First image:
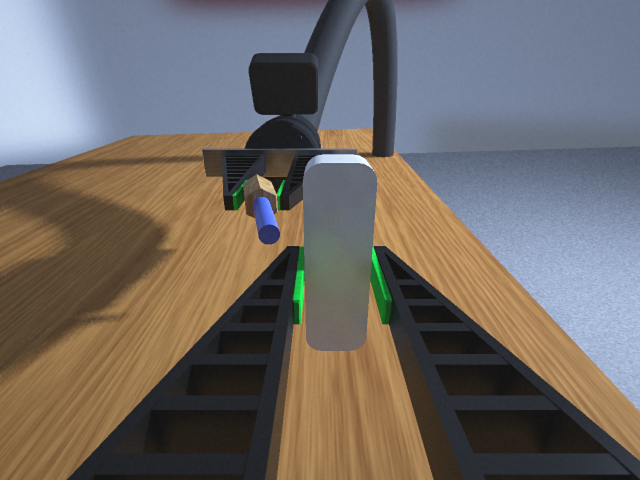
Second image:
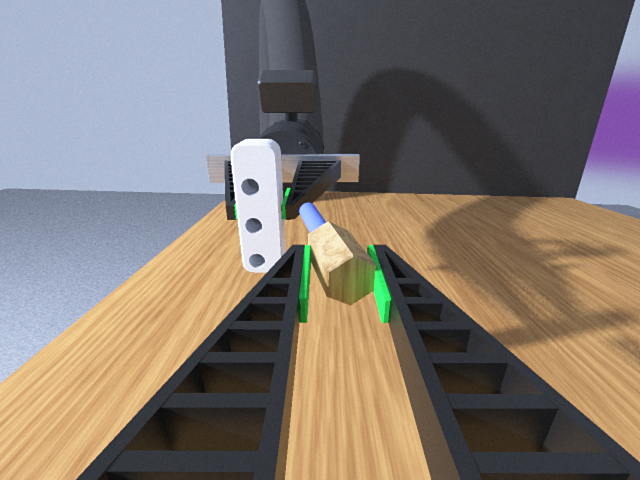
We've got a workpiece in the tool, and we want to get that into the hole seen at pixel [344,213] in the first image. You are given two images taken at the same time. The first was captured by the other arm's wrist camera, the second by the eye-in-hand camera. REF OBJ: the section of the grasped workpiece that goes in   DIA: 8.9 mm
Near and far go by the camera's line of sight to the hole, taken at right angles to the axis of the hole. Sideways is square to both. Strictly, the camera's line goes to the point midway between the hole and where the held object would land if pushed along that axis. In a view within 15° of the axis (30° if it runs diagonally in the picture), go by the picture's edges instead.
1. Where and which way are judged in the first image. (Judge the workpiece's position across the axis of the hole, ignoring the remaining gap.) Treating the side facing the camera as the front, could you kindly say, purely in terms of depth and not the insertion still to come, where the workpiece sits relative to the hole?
Behind it
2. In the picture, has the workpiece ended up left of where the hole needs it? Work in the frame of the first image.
Yes
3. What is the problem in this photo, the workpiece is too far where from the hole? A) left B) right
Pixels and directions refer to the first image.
A
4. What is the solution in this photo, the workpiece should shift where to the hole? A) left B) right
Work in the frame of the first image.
B
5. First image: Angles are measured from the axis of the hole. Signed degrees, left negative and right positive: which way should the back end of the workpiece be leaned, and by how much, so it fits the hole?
+14°
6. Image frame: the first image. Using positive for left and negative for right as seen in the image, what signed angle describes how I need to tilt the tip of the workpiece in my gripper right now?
14°
